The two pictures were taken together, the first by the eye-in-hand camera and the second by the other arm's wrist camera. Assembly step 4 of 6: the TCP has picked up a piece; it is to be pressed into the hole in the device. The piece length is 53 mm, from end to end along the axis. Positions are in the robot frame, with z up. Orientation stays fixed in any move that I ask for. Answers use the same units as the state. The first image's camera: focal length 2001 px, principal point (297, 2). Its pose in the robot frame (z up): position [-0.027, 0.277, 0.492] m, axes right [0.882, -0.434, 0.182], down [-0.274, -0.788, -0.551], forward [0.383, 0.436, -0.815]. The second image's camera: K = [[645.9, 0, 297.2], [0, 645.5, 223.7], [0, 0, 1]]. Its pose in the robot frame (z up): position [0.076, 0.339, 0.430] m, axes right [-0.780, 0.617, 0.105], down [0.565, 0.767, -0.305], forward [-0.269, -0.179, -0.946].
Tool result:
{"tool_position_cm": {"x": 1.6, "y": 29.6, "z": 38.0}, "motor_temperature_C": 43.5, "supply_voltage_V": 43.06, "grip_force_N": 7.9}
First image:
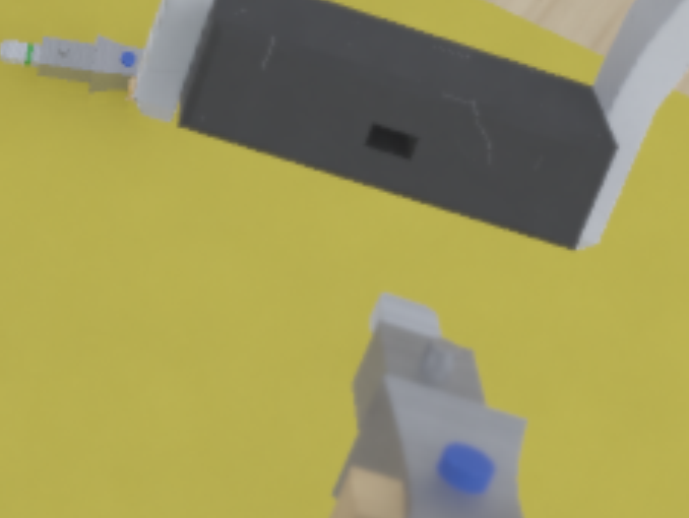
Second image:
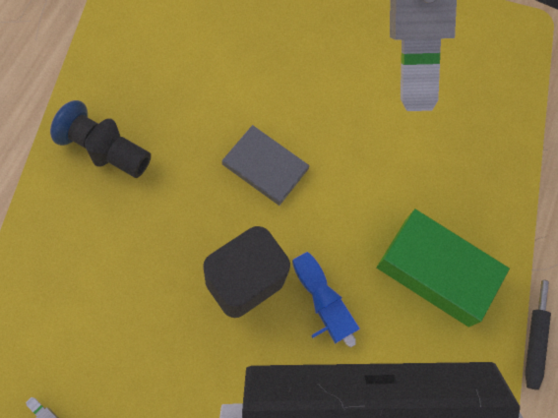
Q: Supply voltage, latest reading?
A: 43.06 V
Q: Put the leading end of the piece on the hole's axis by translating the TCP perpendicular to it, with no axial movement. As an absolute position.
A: {"x": 1.7, "y": 29.3, "z": 37.8}
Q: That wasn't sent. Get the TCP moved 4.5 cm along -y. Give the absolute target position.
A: {"x": 1.6, "y": 25.1, "z": 38.0}
